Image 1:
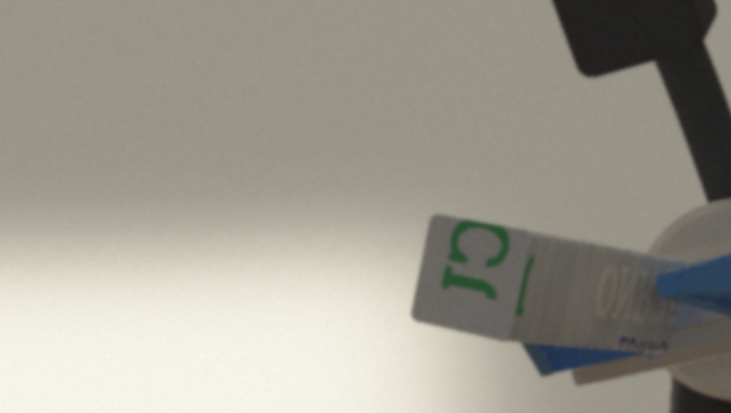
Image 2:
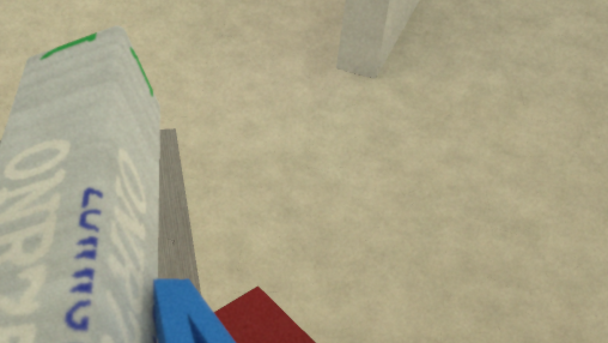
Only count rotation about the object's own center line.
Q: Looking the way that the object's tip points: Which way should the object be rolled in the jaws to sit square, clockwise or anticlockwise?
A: clockwise

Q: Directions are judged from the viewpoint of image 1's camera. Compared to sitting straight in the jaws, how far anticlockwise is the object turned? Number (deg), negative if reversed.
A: -25

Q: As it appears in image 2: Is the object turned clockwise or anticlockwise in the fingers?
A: anticlockwise

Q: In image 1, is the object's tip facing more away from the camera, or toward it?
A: toward
